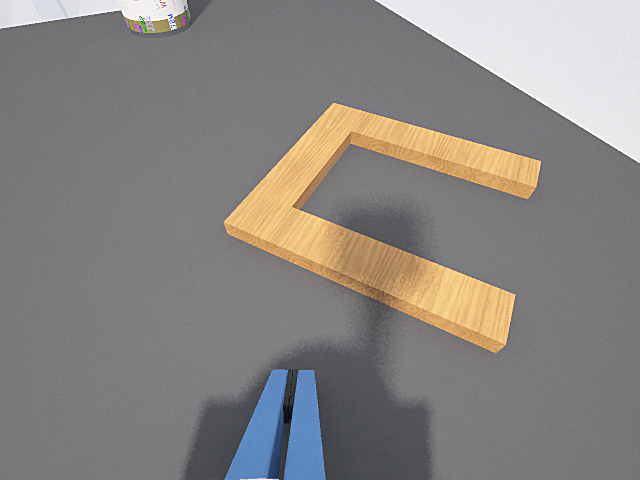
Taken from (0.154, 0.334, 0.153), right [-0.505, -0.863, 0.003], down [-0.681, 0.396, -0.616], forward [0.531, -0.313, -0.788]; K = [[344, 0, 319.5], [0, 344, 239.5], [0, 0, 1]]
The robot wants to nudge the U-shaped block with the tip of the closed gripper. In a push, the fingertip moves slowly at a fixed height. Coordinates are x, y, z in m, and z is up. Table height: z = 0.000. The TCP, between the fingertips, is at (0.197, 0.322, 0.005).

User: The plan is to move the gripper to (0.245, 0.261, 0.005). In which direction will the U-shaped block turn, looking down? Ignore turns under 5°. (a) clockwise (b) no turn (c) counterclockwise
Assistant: b
